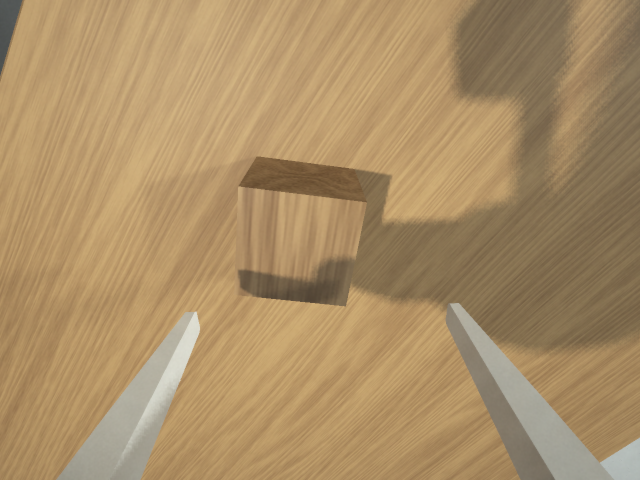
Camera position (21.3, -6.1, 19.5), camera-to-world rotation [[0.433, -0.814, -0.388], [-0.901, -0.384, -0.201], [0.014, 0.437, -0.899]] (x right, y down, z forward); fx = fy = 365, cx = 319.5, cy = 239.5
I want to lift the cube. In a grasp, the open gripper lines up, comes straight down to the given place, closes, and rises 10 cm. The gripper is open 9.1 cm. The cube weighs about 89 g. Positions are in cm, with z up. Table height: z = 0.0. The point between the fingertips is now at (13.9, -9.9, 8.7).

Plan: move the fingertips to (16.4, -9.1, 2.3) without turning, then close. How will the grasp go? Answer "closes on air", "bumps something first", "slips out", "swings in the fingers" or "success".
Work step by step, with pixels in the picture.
Open fingertips: (235, 194) and (419, 188)
Their height above the table: 2.3 cm
Way in: clear.
The fingers overlap it by 3.0 cm from their tips.
Width at the pads: 5.5 cm
Once gripped, the pads press on it about 5° from head-on.
Weight: about 89 g
Center of mass: (298, 227), 1.7 cm horizontally from the middle of where it's gripped
The pads can hold that.
Answer: success
